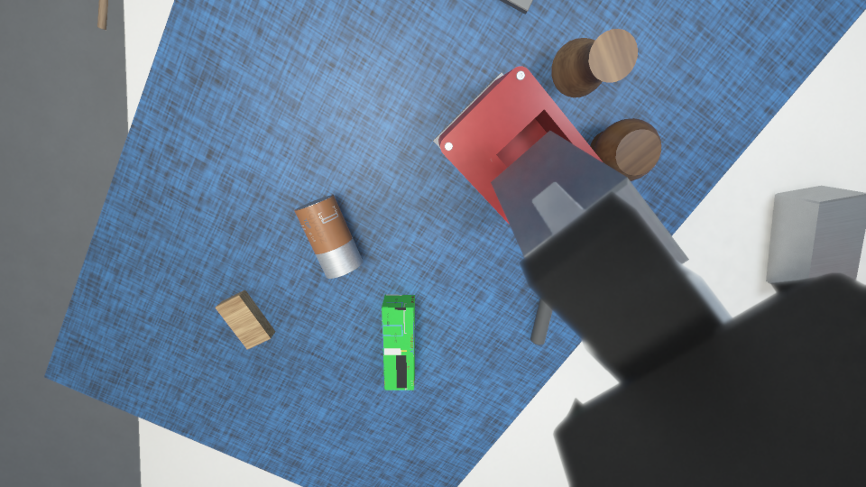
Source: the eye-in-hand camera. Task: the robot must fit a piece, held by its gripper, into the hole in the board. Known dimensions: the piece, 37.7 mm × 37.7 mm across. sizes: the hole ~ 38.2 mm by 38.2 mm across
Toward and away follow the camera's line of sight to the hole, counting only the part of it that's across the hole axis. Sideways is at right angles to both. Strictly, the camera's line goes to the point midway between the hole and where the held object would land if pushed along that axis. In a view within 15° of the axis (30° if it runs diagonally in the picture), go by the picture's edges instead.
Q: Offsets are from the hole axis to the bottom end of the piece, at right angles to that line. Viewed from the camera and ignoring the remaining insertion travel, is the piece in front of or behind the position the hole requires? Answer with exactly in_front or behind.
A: in_front
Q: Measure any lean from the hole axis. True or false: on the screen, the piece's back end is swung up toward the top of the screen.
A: False
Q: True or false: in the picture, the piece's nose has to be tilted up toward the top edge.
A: False
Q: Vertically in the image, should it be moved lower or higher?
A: Higher
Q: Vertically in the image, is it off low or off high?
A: Low
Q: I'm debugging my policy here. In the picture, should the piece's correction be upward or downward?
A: Upward
